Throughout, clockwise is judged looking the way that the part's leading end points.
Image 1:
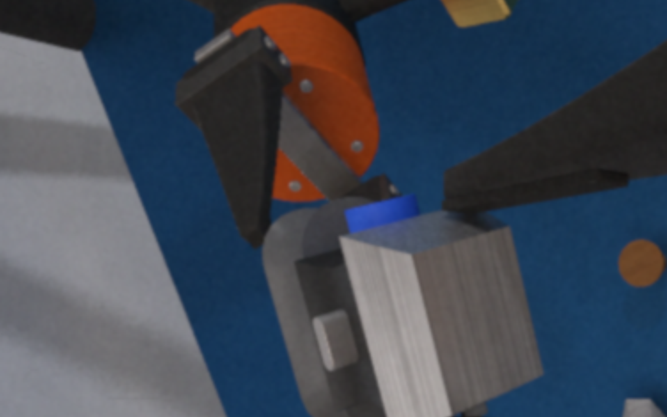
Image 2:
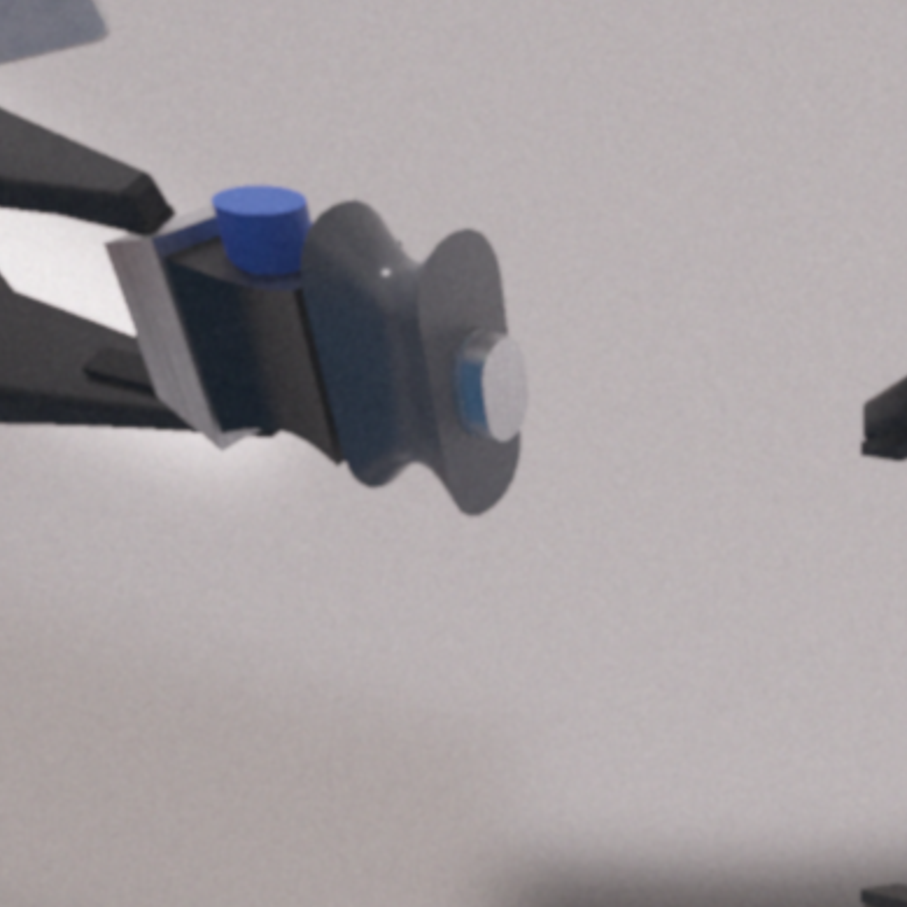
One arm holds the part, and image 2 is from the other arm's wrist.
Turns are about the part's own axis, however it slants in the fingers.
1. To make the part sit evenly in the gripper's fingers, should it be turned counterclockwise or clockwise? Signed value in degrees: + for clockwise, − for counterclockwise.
17
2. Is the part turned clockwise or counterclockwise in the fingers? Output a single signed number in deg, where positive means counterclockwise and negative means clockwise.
17
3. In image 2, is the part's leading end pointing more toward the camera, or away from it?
Toward
